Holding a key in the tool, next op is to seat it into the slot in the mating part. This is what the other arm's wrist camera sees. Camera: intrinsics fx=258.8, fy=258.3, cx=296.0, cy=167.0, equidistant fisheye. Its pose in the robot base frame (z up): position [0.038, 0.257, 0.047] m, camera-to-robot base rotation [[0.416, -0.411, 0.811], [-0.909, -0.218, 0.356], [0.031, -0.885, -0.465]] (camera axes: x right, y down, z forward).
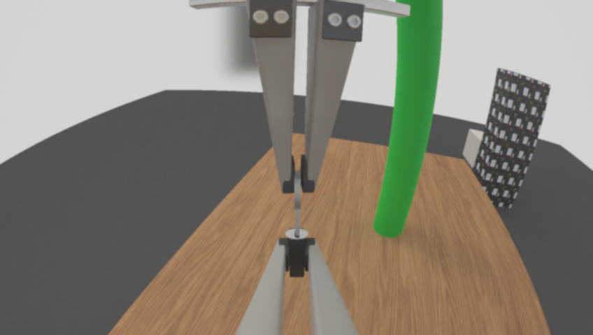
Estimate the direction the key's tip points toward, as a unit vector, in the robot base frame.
[-0.29, -0.17, -0.94]
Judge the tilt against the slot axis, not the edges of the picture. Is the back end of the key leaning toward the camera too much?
No
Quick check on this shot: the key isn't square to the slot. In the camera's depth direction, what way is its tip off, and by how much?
Toward the camera, 4°
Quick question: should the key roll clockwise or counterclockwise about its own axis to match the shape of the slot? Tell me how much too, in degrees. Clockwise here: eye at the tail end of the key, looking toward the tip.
Unclear from this view: probably between 6 deg clockwise and 29 deg counterclockwise. I'd look again from closer, or from another side.
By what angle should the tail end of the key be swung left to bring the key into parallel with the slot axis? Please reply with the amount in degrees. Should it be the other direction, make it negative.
0
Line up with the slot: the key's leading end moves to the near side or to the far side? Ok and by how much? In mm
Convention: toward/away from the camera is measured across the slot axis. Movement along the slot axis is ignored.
far side, 7.1 mm
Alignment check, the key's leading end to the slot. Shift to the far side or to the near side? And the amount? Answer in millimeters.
far side, 7.1 mm
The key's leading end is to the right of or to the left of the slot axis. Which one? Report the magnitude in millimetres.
right, 0.4 mm
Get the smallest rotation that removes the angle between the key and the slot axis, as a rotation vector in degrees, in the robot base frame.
[2, -3, 0]
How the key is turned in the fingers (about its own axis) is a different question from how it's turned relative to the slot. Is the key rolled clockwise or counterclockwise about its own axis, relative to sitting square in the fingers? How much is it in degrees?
Unclear from this view: probably between 33 deg clockwise and 2 deg counterclockwise. I'd look again from closer, or from another side.
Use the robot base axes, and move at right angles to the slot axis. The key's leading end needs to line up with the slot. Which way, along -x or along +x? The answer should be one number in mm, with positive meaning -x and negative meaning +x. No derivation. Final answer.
-6.0
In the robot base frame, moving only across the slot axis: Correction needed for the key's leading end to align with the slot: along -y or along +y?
+y
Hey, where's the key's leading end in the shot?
[297, 237]
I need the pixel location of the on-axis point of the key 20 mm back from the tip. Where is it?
[297, 205]
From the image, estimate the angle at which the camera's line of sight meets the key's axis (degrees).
66 deg
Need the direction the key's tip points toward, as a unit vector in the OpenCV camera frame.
[0.00, 0.99, 0.15]
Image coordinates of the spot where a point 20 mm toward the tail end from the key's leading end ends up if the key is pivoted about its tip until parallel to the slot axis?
[297, 206]
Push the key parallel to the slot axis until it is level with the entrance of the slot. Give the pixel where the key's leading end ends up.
[297, 238]
